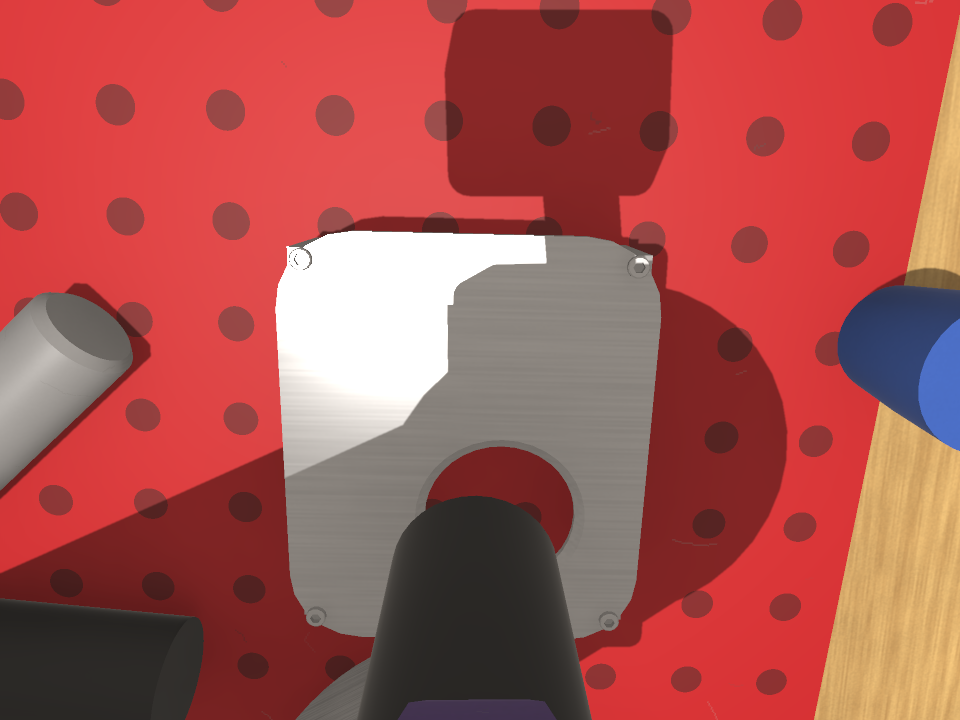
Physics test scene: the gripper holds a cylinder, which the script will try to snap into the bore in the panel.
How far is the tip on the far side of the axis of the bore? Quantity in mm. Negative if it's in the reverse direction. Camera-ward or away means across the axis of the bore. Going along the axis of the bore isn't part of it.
-1

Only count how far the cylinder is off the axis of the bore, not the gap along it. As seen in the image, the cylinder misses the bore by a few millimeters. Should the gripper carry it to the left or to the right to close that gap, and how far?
To the right, 5 mm
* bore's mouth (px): (499, 519)
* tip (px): (474, 571)
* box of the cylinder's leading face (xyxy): [392, 496, 557, 642]
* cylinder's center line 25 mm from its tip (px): (474, 667)
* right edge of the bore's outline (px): (575, 516)
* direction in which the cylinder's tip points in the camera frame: [-0.01, -0.25, 0.97]
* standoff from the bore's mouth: 20 mm
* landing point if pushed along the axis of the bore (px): (474, 518)
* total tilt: 0 deg
